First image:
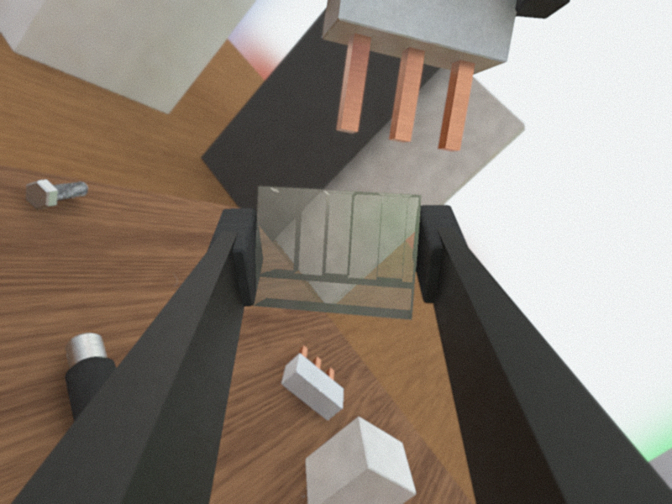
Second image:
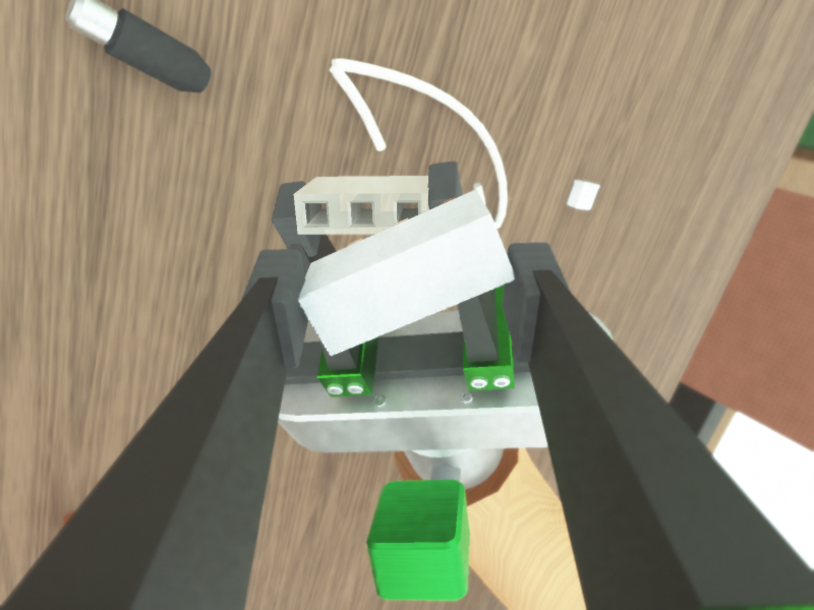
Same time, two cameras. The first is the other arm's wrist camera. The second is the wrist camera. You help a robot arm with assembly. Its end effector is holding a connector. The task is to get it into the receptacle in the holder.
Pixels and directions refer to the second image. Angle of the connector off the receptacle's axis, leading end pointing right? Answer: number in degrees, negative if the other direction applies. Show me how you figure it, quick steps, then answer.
Leading end at (404, 227)
30 mm back along its center line: (405, 274)
If it were straight, that would be at (391, 268)
The difference has a component of 14.0 px right
At about 5.29 px/mm, that's 14.0 / 5.29 = 2.6 mm
Its rear end leans asin(2.6 / 30) = 5° that way, so its leading end points left
So: -5
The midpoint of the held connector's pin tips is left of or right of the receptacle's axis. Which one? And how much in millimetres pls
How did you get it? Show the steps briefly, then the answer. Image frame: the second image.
Leading end at (404, 227), receptacle at (361, 214)
Gap along the axis ≈ 11.6 mm
Pushed straight in, it lands at (407, 216)
Its miss has a component of 46.4 px right
Scale that way ≈ 3.84 px/mm
Offset = 46.4 / 3.84 = 12.1 mm
So: Right, 12.1 mm
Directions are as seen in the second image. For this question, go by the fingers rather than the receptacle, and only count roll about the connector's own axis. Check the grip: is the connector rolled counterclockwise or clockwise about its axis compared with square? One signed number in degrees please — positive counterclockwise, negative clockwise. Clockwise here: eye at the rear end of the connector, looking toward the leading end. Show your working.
Across its leading end, its midline runs from (352, 250) to (457, 203)
Square in the fingers, that would run from (346, 229) to (461, 226)
So it's rolled about 23° counterclockwise
So: 23
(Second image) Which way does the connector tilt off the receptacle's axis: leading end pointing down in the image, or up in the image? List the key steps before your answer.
Leading end at (404, 227)
30 mm back along its center line: (405, 274)
If it were straight, that would be at (391, 268)
The difference has a component of 6.2 px down in the image
At about 5.02 px/mm, that's 6.2 / 5.02 = 1.2 mm
Its rear end leans asin(1.2 / 30) = 2° that way, so its leading end points up in the image
So: Up
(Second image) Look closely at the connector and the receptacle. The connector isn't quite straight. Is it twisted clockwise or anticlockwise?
anticlockwise
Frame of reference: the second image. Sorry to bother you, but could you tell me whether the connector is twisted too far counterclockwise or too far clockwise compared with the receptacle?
Counterclockwise
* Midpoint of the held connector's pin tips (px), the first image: (399, 140)
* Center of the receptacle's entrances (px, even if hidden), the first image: (341, 192)
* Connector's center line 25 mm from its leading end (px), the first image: (418, 19)
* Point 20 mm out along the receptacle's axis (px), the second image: (347, 234)
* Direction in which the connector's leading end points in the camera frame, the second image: [-0.01, -0.43, 0.91]
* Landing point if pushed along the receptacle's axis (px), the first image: (395, 194)
